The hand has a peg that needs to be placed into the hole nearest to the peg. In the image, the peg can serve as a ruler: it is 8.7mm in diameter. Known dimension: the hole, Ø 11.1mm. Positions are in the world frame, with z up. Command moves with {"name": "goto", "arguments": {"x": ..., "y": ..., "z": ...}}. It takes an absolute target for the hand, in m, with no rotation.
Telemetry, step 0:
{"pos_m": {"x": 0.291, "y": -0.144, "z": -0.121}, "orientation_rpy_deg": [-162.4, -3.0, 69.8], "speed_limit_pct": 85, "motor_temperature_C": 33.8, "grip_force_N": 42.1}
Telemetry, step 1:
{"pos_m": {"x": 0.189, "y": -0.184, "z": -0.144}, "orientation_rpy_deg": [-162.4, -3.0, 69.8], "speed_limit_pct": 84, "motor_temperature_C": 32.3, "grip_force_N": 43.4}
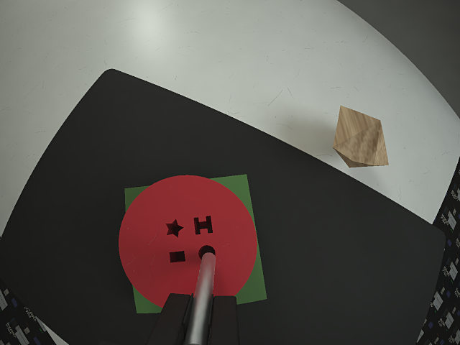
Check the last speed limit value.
84%
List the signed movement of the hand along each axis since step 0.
{"x": -0.102, "y": -0.040, "z": -0.023}
